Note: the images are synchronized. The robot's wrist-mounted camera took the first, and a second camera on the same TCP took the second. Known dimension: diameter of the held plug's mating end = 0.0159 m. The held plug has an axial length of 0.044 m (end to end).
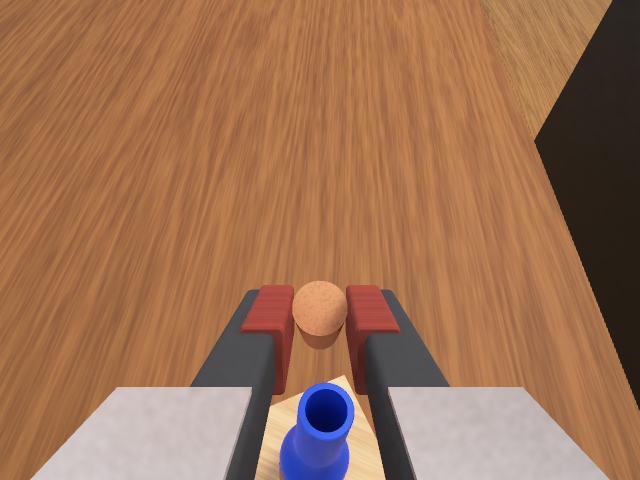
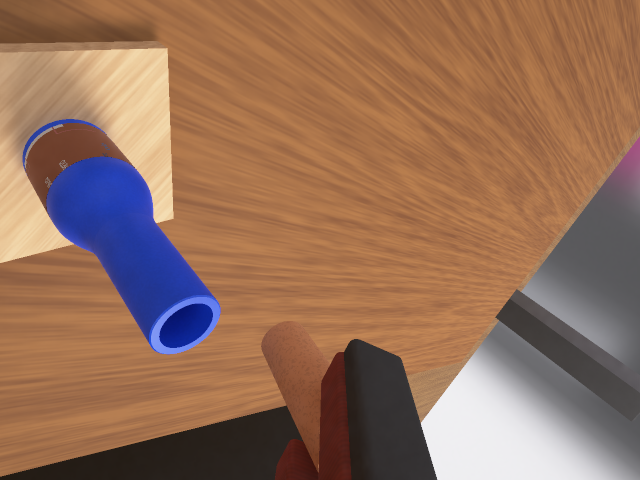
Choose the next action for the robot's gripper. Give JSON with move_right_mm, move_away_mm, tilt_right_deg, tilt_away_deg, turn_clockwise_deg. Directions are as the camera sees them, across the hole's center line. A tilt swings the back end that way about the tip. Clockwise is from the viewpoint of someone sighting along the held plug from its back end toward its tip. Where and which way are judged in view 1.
{"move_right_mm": 8.4, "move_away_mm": -24.9, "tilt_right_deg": 0, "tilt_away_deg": 19, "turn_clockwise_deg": 0}
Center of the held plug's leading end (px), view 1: [320, 330]
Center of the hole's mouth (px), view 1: [326, 410]
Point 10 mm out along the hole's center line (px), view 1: [328, 401]
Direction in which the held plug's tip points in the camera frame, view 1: [0.00, 0.35, 0.94]
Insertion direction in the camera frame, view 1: [-0.07, 0.62, 0.78]
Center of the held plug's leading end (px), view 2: [283, 340]
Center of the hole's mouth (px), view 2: [187, 326]
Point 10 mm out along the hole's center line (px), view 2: [203, 350]
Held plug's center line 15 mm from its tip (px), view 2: [302, 372]
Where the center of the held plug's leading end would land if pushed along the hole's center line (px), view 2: [259, 312]
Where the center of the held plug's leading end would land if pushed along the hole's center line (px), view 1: [317, 346]
